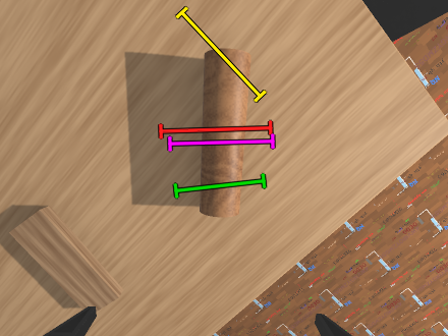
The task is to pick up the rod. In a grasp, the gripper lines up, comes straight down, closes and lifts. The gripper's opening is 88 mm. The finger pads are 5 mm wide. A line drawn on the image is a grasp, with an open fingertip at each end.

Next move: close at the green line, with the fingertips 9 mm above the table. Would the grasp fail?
No.
